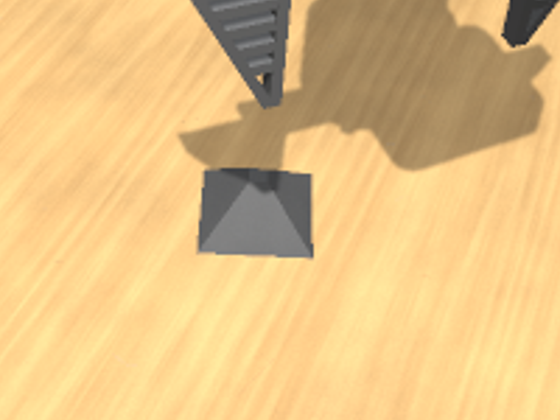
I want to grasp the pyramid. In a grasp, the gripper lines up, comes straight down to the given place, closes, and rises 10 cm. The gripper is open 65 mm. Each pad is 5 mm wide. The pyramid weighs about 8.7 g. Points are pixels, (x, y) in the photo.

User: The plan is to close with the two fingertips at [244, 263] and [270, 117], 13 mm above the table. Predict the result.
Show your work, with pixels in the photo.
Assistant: Way in: clear.
The fingers overlap it by 5 mm from their tips.
They meet a corner or a slope.
That's too steep for friction to hold.
Answer: It slips out of the fingers as they lift.
